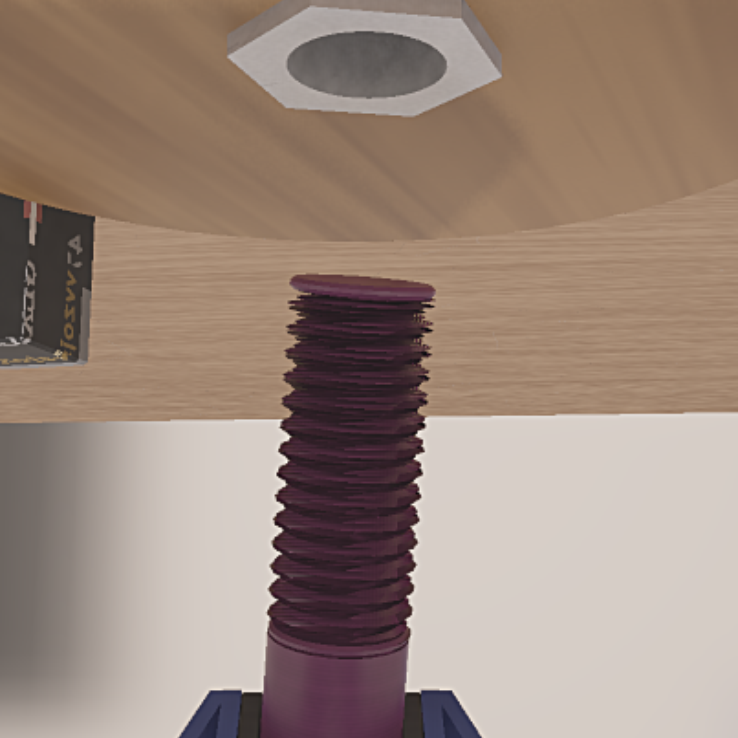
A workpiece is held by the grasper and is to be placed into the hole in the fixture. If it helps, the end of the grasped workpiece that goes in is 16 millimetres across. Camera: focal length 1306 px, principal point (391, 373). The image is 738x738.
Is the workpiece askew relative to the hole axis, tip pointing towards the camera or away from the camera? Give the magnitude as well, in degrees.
18° towards

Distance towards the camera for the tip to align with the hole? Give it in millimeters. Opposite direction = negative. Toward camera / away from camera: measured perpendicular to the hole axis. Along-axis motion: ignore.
0

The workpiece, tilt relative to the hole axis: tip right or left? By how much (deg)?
4° right

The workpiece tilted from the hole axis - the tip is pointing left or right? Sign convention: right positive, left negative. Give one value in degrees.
4
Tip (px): (363, 280)
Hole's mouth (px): (366, 66)
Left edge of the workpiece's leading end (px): (294, 275)
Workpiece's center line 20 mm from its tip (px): (350, 467)
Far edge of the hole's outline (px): (366, 98)
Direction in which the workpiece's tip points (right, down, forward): [0.07, -0.99, -0.13]
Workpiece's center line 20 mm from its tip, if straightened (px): (361, 470)
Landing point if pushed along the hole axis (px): (365, 68)
